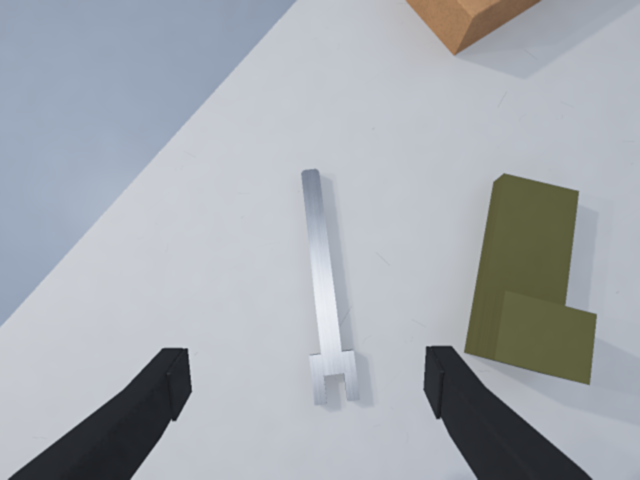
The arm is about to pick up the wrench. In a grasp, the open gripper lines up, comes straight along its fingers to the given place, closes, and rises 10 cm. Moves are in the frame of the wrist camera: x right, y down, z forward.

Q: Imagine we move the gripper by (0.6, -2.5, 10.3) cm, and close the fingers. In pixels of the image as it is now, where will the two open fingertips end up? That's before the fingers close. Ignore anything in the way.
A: (250, 282) and (391, 281)

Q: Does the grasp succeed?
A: No

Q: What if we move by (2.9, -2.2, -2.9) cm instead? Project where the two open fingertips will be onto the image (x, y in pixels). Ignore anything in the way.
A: (246, 336) and (533, 333)

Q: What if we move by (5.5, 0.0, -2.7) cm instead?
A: (322, 396) and (605, 394)
